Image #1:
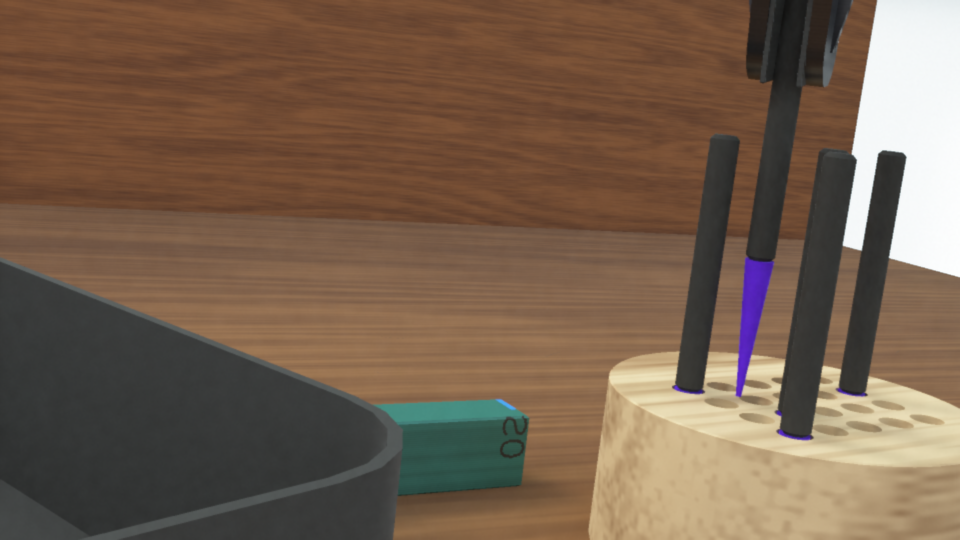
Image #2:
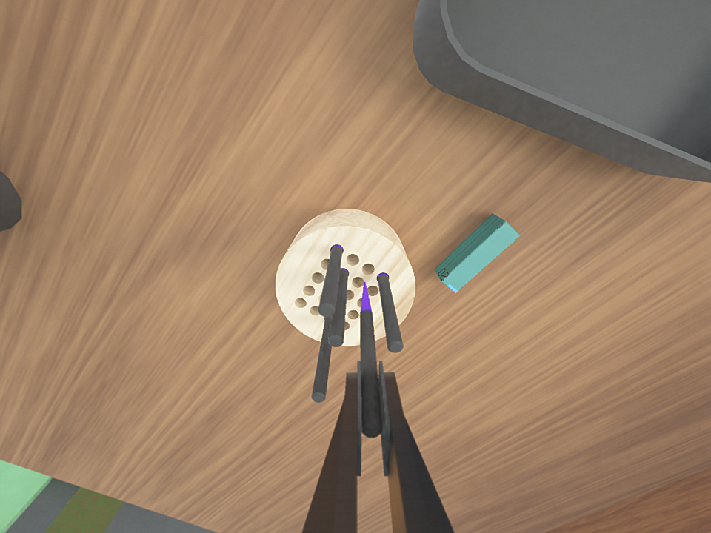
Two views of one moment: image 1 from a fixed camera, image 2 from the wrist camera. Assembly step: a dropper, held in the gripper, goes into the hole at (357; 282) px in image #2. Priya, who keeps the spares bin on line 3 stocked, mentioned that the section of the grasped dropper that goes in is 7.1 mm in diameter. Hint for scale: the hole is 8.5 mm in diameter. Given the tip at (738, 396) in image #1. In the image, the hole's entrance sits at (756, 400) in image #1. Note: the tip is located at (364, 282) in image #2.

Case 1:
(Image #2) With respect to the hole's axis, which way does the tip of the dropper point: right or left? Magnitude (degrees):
0°
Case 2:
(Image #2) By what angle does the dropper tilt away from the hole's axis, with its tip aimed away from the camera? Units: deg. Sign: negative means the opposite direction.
0
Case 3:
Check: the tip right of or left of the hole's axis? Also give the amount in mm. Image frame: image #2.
right, 5 mm
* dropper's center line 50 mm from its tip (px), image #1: (768, 201)
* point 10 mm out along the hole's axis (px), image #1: (762, 362)
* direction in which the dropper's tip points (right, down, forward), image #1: [-0.11, 0.98, 0.18]
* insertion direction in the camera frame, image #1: [-0.11, 0.98, 0.18]
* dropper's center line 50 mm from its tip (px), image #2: (367, 332)
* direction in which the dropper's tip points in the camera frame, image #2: [0.00, -0.43, 0.90]
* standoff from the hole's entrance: 0 mm
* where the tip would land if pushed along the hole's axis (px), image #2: (364, 282)
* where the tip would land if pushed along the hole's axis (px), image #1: (738, 396)
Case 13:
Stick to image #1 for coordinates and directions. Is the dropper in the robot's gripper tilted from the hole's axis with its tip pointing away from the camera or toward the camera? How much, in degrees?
0°
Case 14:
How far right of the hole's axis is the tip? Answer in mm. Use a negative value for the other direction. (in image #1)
-5
